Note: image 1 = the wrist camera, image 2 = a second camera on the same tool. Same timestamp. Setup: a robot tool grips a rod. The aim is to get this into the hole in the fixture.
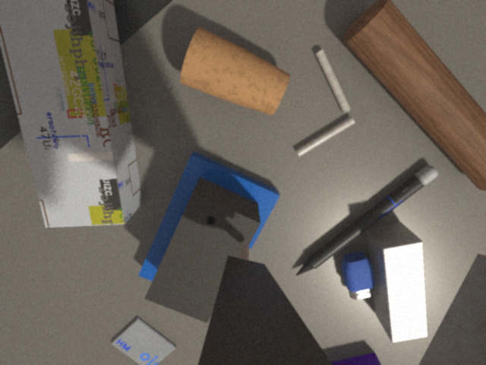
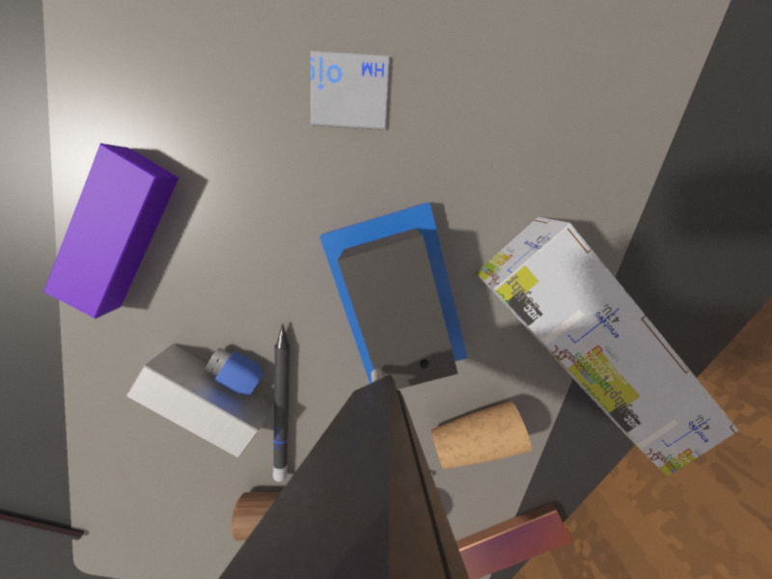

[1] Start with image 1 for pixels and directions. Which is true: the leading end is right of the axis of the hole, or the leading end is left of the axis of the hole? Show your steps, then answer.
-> Leading end at [246, 249], hole at [210, 220]
Gap along the axis ≈ 5.1 mm
Pushed straight in, it lands at [245, 244]
Its miss has a component of 37.7 px right
Scale that way ≈ 2.12 px/mm
Offset = 37.7 / 2.12 = 17.8 mm
Final answer: right
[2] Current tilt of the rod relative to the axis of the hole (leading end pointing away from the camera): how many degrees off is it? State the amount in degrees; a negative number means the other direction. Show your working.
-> If it were straight, the rod would be seen about 29° from end-on
It's seen about 30° from end-on
Its rear end leans 30 - 29 = 1° away from the camera, so its leading end points towards the camera
Final answer: -1
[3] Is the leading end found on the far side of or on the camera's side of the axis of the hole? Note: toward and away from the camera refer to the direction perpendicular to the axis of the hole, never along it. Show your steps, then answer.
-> Image 1: leading end at [246, 249], hole at [210, 220]
Image 2: leading end at [376, 373], hole at [424, 363]
Let g be the gap along the axis, d the offset away from image 1's camera, and s the offset to the right in image 1
s ≈ 17.7 mm
In image 1 it looks 9.3 mm out along the axis: 0.41 g + 0.9 d - 0.13 s = 9.3
In image 2 it looks -0.6 mm out along the axis: 0.48 g - 0.82 d + 0.31 s = -0.6
Solving: g = 5.3 mm, d = 10.5 mm
Final answer: far side
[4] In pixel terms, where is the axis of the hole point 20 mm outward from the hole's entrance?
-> [205, 240]
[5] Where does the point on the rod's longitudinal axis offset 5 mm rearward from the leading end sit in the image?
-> [245, 255]
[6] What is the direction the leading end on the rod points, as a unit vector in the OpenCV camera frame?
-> [0.06, -0.30, 0.95]
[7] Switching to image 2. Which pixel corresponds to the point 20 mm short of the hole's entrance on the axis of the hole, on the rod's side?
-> [430, 389]
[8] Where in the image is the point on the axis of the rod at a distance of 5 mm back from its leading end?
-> [377, 379]
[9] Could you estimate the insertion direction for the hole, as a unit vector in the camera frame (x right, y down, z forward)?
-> [0.00, -0.29, 0.96]
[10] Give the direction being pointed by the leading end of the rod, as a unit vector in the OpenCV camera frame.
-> [-0.04, -0.24, 0.97]
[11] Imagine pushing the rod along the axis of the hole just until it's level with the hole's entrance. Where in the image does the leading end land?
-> [376, 367]
